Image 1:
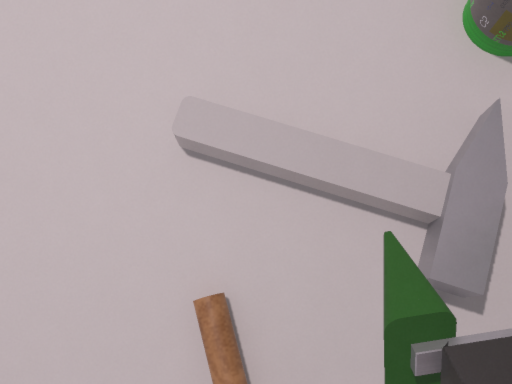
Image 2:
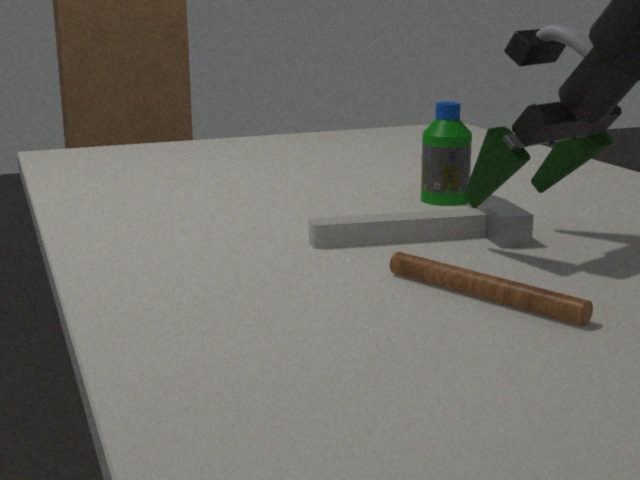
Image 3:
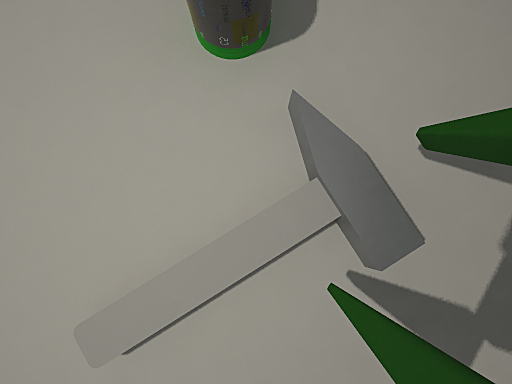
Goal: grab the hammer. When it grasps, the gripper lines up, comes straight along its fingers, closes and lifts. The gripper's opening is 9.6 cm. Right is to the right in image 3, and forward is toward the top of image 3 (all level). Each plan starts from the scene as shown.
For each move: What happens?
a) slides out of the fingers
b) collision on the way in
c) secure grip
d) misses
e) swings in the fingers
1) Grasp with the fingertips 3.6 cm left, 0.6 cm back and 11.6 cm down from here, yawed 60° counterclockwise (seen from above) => b
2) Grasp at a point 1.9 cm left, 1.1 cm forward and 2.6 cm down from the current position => a
